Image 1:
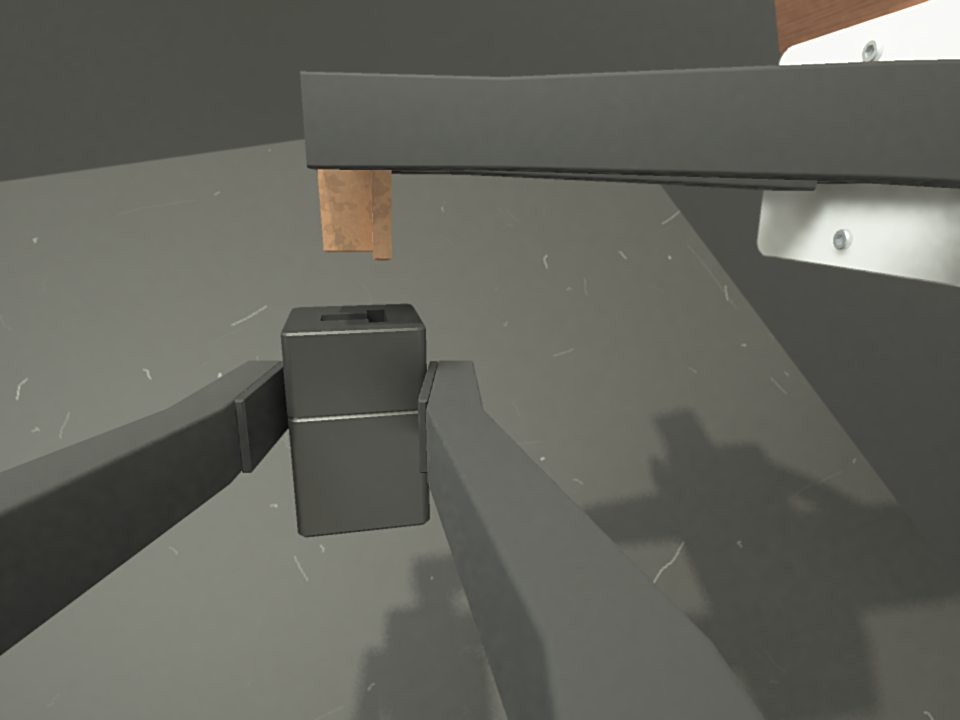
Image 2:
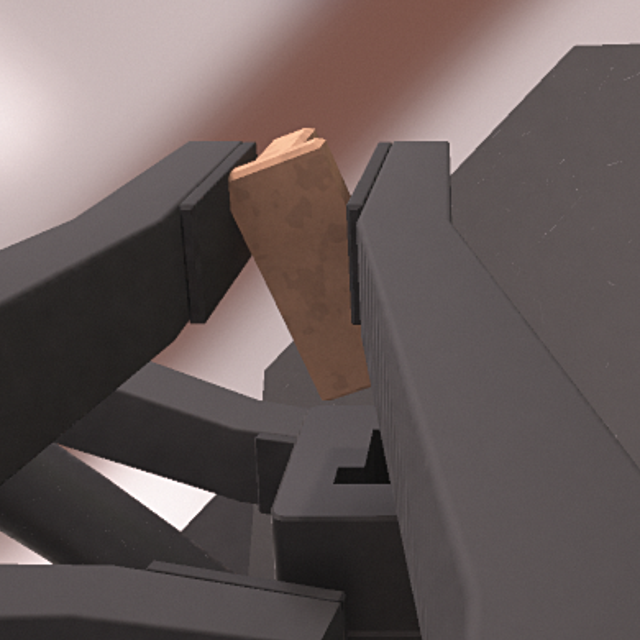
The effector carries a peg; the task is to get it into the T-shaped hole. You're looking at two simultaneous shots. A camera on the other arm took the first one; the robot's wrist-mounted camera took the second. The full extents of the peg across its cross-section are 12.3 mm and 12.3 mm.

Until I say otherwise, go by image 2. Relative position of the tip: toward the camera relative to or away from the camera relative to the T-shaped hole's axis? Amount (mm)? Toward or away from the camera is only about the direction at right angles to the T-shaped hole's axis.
Toward, 1.3 mm
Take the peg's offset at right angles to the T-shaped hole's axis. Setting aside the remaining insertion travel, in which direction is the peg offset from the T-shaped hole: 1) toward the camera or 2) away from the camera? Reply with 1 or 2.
1
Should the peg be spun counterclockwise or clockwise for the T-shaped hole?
Counterclockwise
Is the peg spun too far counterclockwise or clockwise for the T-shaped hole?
Clockwise
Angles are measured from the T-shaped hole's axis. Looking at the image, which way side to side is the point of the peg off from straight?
Right
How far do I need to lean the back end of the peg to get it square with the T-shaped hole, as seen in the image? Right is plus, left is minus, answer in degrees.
21°
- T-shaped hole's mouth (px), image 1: [353, 316]
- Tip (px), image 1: [357, 247]
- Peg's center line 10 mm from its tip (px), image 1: [355, 196]
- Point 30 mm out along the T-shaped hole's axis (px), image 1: [345, 156]
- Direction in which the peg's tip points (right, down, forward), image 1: [-0.08, 0.81, 0.59]
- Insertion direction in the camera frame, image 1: [0.00, 0.96, 0.27]
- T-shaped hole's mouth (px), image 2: [390, 455]
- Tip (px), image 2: [379, 363]
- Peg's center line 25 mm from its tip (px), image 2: [296, 182]
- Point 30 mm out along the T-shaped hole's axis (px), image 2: [382, 234]
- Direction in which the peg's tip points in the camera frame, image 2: [0.36, 0.90, 0.25]
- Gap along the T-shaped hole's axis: 13.6 mm
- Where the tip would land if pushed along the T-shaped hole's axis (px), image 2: [383, 461]
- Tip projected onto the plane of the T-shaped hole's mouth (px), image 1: [361, 317]
